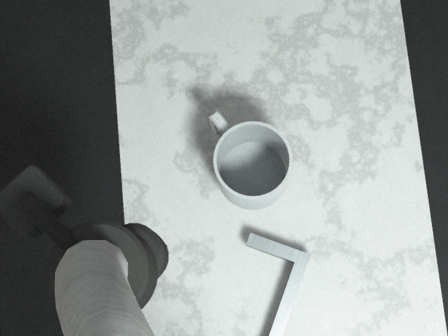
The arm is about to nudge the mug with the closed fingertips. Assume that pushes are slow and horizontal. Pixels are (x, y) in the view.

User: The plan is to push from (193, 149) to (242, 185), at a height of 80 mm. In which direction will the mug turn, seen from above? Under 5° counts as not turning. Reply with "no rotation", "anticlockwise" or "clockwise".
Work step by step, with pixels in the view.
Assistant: In the view, it goes mostly right.
The center of mass is at (249, 164). Projected to the push's height, it's at (249, 158).
The push's line passes below the center of mass.
Pushing right, below the center of mass, turns it counterclockwise.
Answer: anticlockwise
